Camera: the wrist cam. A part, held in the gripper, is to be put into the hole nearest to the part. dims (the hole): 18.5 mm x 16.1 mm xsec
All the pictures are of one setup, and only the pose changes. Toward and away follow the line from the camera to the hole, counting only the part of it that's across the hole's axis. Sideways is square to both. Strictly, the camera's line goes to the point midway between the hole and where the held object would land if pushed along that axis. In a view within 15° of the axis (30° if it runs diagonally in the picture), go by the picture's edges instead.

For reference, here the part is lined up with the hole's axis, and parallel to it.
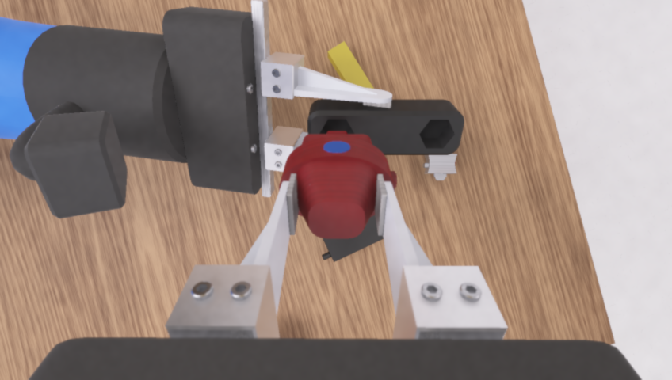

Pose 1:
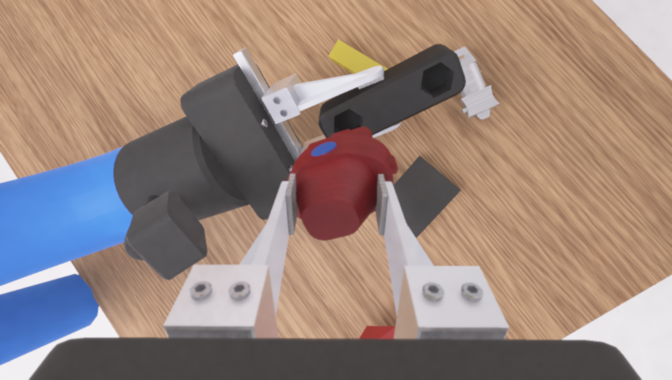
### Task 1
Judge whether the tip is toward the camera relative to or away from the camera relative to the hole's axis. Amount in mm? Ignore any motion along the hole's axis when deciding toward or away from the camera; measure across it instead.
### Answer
1.4 mm toward
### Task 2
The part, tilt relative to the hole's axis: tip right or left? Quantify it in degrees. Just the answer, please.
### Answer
6° right
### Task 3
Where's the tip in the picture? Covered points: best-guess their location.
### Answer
(346, 142)

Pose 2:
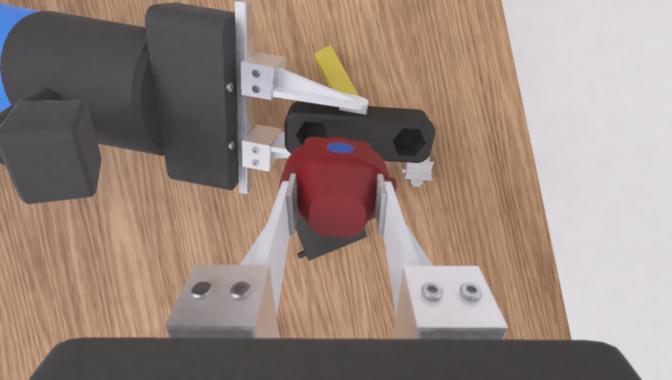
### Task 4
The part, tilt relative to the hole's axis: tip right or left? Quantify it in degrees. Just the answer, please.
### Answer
0°
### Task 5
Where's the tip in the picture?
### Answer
(336, 149)

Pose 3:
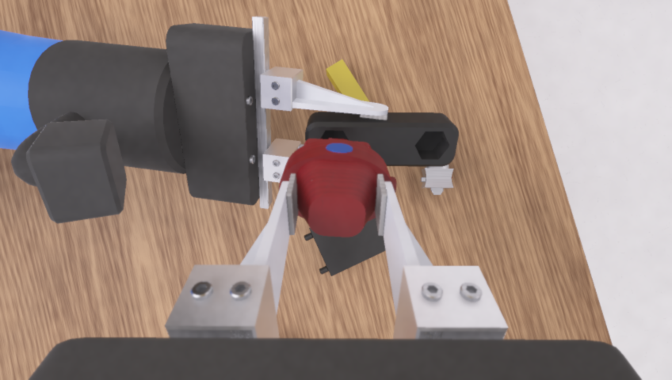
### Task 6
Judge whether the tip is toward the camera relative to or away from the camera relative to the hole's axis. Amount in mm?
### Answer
1.3 mm toward
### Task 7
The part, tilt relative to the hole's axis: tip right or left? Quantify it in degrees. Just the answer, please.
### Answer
0°
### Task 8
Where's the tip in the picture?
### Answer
(336, 150)

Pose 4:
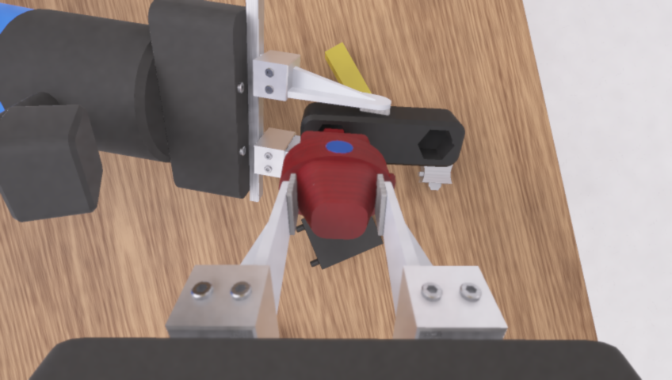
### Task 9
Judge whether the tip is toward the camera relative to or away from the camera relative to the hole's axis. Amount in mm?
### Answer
0.0 mm
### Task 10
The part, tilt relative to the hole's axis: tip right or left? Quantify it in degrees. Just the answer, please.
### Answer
3° left
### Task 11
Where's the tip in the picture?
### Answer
(332, 140)

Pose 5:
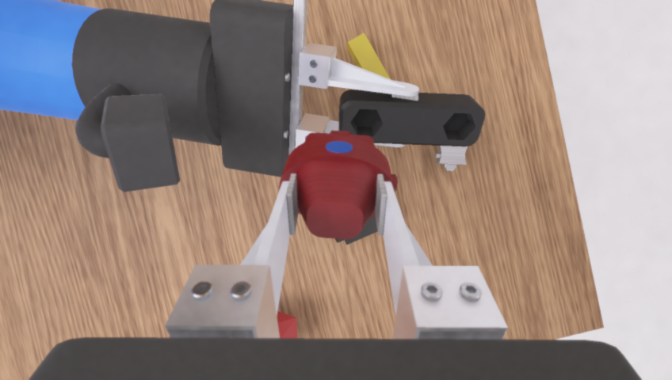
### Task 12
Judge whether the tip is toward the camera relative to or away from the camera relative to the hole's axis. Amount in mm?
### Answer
2.8 mm toward
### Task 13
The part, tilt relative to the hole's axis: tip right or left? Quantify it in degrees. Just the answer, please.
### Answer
2° right
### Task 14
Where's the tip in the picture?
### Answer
(339, 142)

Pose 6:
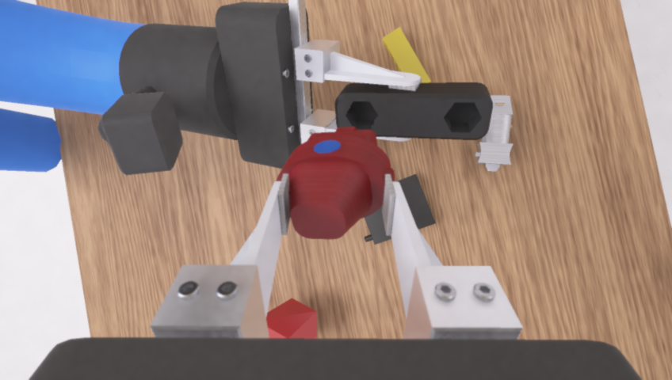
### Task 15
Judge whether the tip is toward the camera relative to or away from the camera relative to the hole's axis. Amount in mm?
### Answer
1.8 mm away
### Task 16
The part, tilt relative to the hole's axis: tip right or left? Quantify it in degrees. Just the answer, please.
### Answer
3° left
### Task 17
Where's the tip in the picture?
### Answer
(349, 138)
